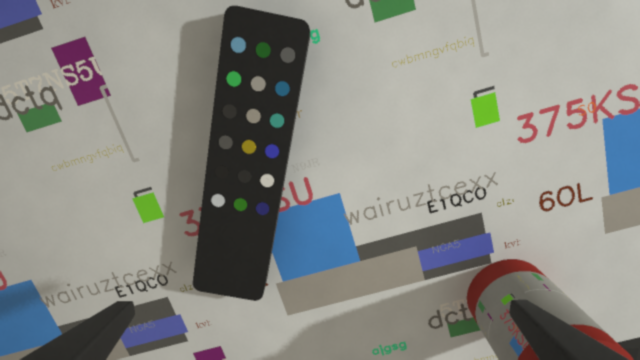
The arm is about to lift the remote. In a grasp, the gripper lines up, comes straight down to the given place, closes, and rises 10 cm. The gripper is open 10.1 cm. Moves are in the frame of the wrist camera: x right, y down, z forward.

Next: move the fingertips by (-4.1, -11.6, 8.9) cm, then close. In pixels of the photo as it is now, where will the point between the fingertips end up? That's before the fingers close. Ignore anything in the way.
(238, 15)

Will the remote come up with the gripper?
No.
